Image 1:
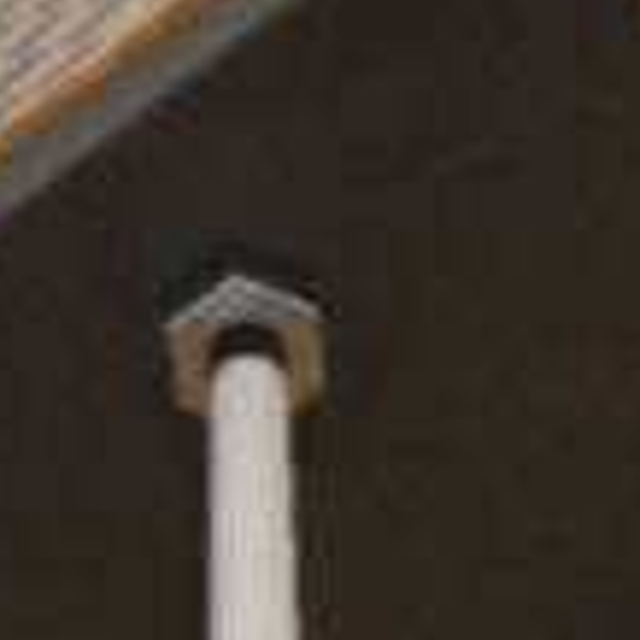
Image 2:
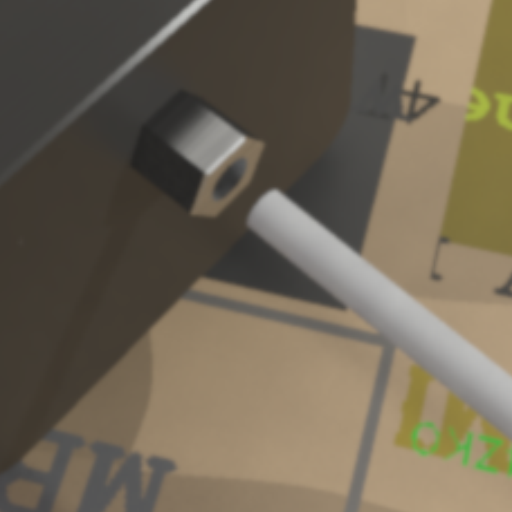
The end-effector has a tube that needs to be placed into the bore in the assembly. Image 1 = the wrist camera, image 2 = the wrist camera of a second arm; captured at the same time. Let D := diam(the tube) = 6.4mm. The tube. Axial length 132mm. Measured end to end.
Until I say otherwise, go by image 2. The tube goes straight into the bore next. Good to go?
Yes. It's lined up and straight, so push it straight in.
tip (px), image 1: [249, 392]
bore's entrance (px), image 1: [245, 360]
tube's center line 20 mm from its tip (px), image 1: [250, 479]
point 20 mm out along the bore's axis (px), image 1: [252, 440]
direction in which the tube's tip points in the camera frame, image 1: [0.01, -0.50, 0.86]
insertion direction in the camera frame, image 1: [-0.01, -0.49, 0.87]
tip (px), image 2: [263, 208]
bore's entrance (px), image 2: [229, 179]
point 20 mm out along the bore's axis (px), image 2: [338, 262]
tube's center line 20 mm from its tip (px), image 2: [372, 296]
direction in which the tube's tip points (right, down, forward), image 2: [-0.74, -0.59, 0.34]
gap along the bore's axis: 6.5 mm
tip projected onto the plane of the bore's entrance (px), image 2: [228, 182]
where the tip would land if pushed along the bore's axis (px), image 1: [247, 367]
